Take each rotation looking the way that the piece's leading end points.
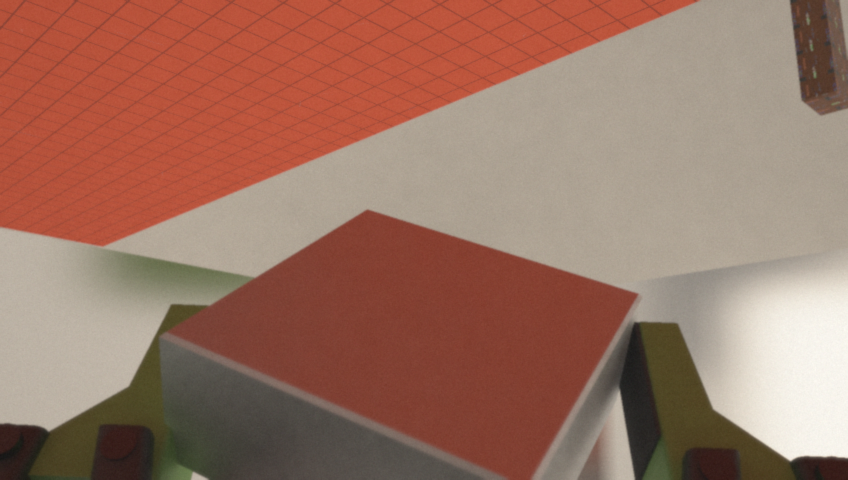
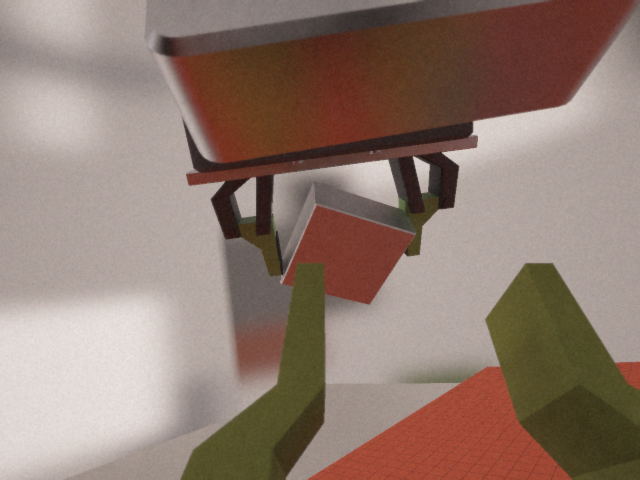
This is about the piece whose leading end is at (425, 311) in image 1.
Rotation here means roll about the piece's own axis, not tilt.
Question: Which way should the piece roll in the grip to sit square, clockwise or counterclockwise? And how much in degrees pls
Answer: clockwise, 26.0°
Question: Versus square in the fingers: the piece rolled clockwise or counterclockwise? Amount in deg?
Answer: counterclockwise, 26.0°
